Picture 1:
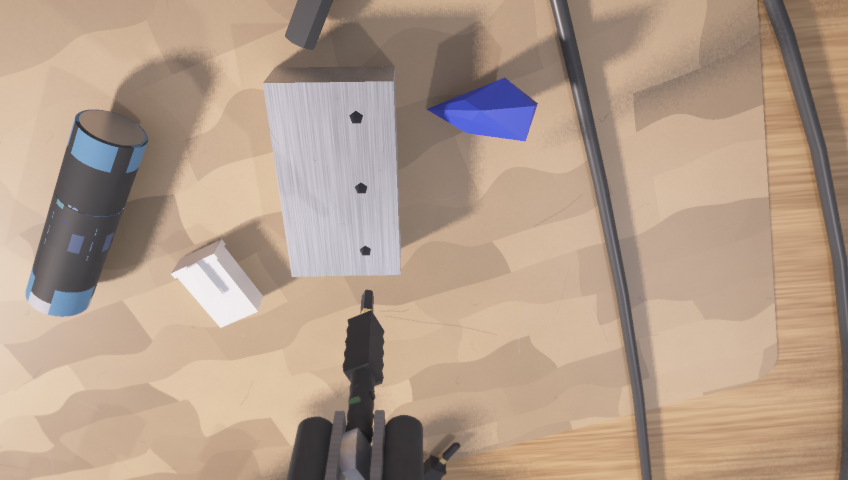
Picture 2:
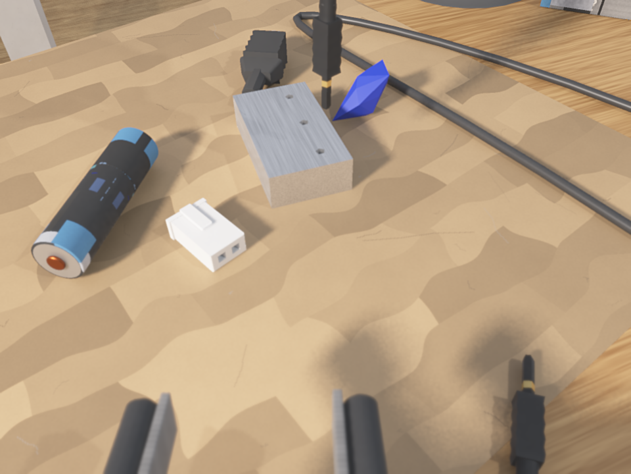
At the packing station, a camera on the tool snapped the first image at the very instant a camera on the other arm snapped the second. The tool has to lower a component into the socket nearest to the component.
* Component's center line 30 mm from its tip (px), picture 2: x=327, y=27
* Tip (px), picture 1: x=368, y=292
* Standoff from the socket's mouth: 19.9 mm
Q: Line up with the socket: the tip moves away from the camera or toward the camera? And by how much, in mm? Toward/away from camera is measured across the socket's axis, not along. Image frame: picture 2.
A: Away, 0.5 mm
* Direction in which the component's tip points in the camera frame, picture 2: [0.00, 0.70, 0.71]
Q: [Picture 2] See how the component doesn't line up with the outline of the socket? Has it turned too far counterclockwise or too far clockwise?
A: counterclockwise
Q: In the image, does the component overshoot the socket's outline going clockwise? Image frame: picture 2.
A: No.
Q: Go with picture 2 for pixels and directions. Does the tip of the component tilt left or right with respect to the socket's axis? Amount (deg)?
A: Left, 1°
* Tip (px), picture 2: x=325, y=107
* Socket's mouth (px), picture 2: x=320, y=151
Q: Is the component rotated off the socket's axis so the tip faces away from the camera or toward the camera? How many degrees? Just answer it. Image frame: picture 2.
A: 0°
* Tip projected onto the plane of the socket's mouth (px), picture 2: x=325, y=152
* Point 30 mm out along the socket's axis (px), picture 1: x=358, y=312
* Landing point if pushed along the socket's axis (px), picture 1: x=372, y=254
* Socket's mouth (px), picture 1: x=365, y=250
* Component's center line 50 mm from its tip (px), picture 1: x=359, y=438
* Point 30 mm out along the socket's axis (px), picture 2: x=319, y=81
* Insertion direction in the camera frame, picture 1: [-0.03, -0.52, 0.85]
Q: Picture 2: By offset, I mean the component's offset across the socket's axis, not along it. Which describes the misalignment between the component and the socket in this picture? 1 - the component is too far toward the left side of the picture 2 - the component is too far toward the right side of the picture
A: 2
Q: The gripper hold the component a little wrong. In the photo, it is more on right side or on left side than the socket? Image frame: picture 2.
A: Right side
